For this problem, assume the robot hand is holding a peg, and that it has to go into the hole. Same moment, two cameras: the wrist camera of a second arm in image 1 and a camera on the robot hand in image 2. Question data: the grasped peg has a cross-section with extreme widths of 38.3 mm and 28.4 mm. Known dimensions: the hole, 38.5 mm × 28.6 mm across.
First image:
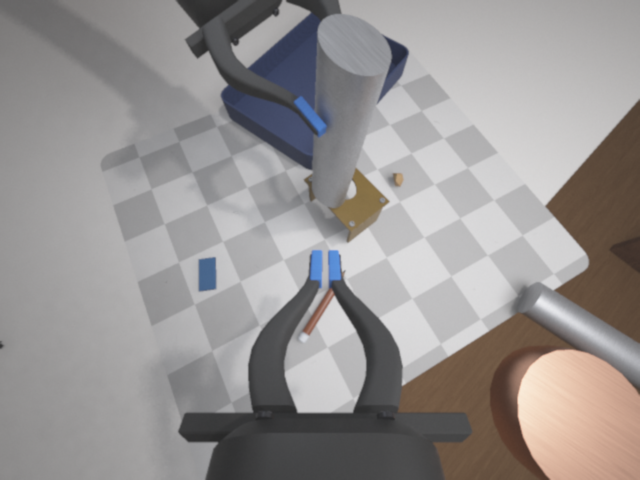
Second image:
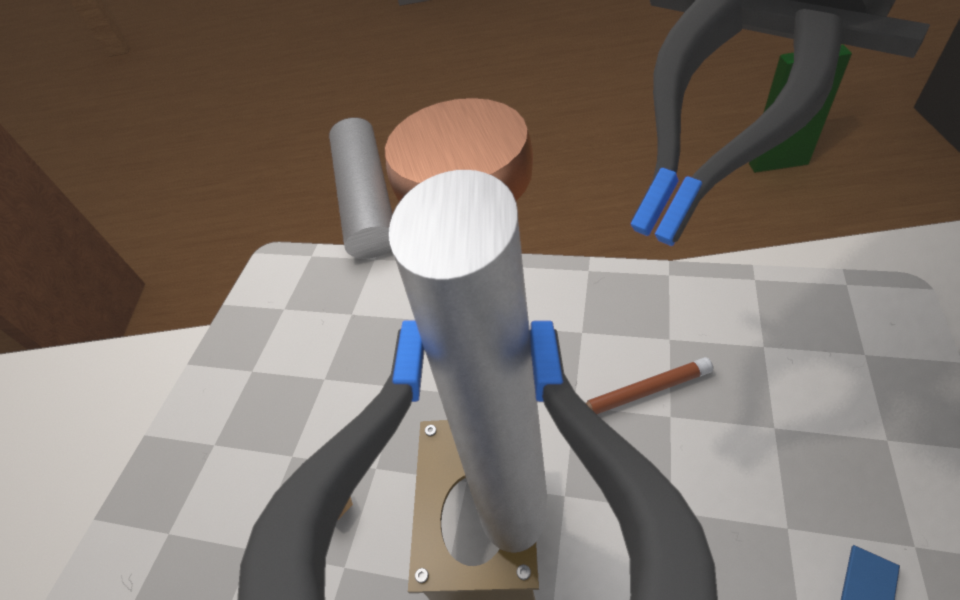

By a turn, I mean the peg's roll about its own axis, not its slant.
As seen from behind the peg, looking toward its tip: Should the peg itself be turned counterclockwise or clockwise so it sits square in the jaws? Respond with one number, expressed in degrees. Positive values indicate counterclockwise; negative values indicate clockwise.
1

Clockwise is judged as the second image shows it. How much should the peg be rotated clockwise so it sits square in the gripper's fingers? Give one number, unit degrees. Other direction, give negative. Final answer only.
-1
